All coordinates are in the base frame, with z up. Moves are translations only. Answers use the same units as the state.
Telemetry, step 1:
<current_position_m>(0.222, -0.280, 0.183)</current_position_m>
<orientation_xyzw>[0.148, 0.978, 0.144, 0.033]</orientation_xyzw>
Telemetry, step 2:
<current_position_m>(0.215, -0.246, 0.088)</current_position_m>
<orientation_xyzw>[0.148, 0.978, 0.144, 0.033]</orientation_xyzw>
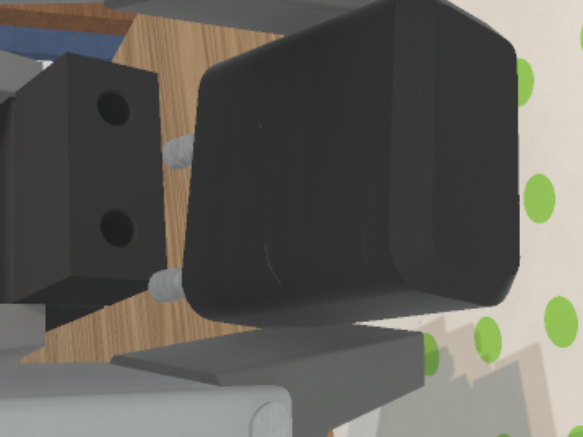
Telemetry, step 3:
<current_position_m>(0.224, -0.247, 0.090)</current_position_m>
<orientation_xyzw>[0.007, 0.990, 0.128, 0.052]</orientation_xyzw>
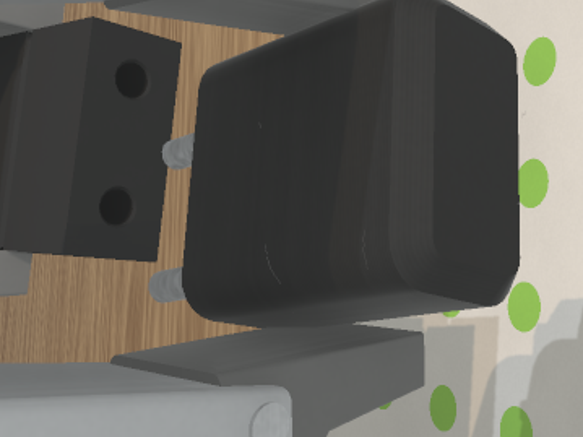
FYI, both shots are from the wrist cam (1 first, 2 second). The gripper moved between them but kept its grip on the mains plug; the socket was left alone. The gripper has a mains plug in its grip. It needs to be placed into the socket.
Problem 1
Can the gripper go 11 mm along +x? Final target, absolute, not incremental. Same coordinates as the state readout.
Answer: (0.235, -0.247, 0.090)
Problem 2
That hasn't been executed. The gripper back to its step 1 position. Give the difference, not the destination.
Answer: (-0.002, -0.033, 0.093)
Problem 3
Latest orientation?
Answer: [0.007, 0.990, 0.128, 0.052]
